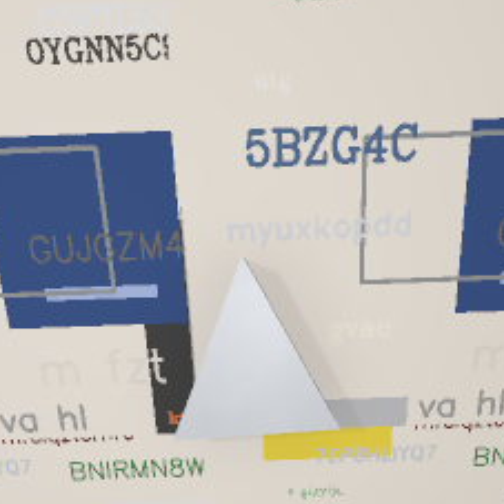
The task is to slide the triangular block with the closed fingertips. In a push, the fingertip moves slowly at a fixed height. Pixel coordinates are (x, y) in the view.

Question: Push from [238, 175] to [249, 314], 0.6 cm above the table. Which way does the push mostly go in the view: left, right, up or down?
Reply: down

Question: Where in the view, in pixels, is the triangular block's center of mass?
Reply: [252, 372]

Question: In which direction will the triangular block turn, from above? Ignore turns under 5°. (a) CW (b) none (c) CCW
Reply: b
